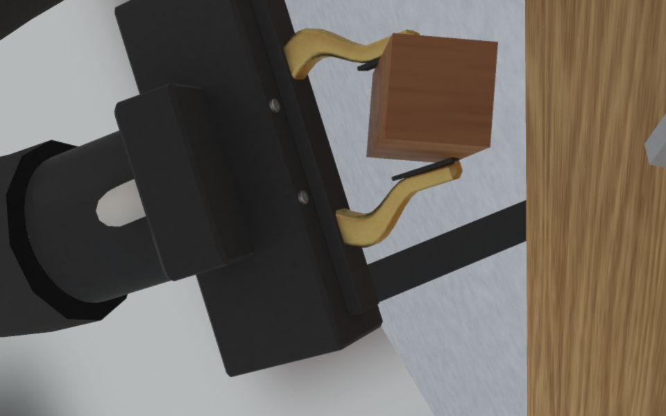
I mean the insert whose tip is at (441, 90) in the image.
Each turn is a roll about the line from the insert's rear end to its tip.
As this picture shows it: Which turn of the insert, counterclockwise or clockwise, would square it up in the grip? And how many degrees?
counterclockwise, 22°

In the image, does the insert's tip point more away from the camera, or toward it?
toward
